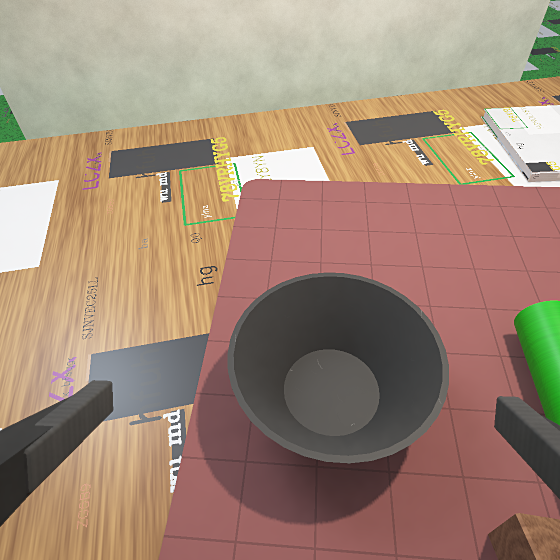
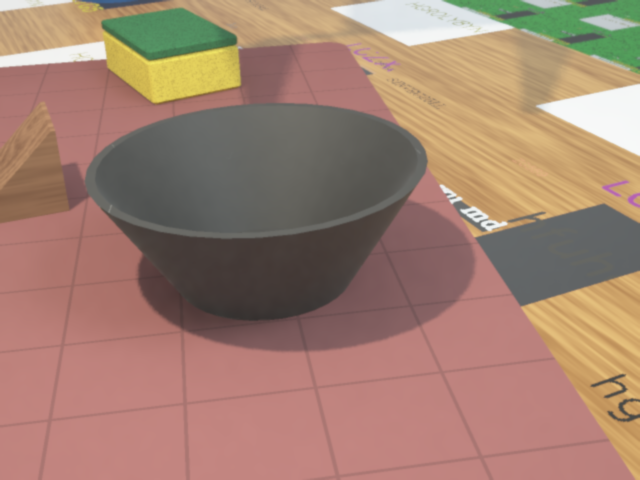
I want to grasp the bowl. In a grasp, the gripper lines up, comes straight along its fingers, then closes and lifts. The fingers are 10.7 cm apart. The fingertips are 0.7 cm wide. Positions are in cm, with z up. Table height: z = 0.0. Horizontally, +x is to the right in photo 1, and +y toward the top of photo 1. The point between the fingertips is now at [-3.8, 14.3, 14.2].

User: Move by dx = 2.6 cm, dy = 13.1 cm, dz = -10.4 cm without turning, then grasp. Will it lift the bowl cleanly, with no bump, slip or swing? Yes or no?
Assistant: No

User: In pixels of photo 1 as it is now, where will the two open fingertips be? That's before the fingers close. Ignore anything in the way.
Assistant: [249, 288] and [413, 292]

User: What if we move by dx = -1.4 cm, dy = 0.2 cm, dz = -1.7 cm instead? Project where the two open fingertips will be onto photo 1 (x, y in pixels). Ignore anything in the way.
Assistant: [88, 416] and [428, 430]

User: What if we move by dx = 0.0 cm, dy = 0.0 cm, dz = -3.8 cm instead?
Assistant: [146, 448] and [456, 462]

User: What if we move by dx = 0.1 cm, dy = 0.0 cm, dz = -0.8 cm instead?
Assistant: [126, 409] and [489, 424]

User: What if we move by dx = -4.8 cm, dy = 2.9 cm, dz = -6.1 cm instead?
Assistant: [63, 403] and [309, 413]

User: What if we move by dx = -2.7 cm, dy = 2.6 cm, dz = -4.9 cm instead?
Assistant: [100, 394] and [363, 405]

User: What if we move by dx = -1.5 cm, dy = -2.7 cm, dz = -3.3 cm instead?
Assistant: [73, 529] and [432, 550]

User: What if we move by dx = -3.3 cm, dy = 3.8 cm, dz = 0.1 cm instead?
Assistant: [46, 294] and [359, 303]
